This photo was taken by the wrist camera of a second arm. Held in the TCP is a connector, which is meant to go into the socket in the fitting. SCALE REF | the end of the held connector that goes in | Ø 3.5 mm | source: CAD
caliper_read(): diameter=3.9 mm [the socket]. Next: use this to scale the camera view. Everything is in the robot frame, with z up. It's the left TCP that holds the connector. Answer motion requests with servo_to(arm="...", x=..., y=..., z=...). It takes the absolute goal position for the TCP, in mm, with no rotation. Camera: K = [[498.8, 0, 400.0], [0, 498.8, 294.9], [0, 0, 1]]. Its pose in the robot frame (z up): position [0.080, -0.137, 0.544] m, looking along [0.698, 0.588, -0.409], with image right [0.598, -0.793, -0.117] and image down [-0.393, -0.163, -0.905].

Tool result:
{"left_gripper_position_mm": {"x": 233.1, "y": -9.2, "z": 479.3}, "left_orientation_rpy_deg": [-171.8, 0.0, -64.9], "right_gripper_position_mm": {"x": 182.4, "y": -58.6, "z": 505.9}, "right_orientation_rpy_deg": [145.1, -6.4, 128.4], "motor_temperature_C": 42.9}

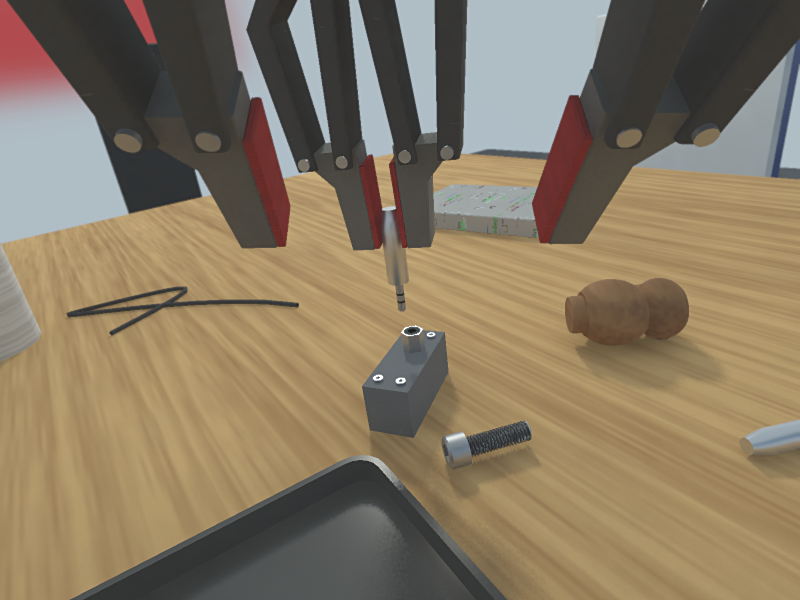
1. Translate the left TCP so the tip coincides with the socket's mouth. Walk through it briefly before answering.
Now at {"x": 233.1, "y": -9.2, "z": 479.3}
Move by {"x": 1.5, "y": -2.8, "z": -10.4}
x: 233.1 + 1.5 = 234.6
y: -9.2 - 2.8 = -12.0
z: 479.3 - 10.4 = 468.9
Answer: servo_to(arm="left", x=234.6, y=-12.0, z=468.9)
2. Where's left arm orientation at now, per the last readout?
[-171.8, 0.0, -64.9]
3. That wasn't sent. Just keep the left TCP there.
servo_to(arm="left", x=233.1, y=-9.2, z=479.3)
